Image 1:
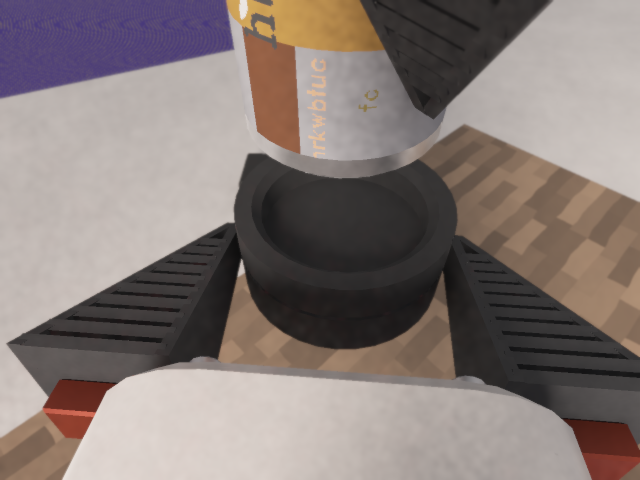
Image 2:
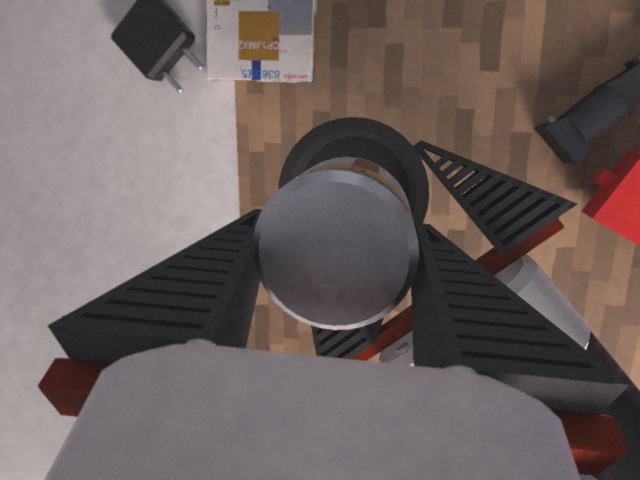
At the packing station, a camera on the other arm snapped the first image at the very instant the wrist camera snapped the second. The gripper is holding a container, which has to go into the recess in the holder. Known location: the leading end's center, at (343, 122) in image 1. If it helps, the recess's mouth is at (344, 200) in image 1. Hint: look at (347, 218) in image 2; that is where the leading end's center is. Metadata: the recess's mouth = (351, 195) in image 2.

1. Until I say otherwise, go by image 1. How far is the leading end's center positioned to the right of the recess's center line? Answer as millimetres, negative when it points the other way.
-1.2

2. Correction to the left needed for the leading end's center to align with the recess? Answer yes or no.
no

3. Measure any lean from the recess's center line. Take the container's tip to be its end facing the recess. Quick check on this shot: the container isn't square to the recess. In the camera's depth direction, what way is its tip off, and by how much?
Away from the camera, 3°

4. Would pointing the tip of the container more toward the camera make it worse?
No

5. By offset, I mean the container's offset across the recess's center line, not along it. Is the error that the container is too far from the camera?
No

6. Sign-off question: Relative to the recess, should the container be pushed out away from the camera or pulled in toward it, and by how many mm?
Out away from the camera, 3.6 mm

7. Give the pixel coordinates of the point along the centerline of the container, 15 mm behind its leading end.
(346, 41)

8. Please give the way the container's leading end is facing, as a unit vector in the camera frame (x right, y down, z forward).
[0.01, 0.65, 0.76]

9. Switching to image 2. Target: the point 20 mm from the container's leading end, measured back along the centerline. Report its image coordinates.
(340, 236)

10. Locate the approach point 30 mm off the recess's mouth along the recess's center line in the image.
(338, 210)

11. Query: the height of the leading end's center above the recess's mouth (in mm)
22.6

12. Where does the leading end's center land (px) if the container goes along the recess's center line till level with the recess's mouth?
(355, 206)

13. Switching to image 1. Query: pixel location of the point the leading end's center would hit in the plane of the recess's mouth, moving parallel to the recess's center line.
(338, 211)

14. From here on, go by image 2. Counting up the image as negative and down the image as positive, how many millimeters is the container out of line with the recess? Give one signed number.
+3.5 mm

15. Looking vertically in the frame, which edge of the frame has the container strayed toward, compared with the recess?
The bottom edge
